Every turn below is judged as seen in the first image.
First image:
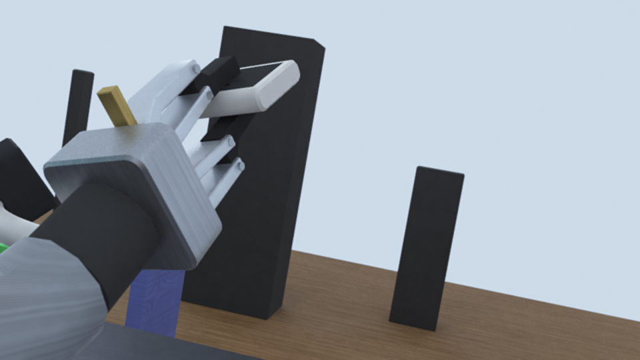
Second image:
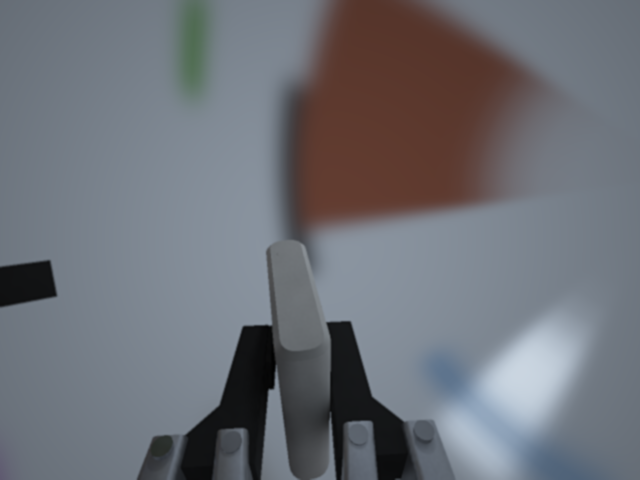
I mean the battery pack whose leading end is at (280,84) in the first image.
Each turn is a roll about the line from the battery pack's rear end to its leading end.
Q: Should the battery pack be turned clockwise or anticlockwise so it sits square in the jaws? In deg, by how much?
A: 7.6° anticlockwise
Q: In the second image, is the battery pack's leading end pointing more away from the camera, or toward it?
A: Away
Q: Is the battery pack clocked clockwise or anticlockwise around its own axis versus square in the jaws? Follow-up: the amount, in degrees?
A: 7.6° clockwise
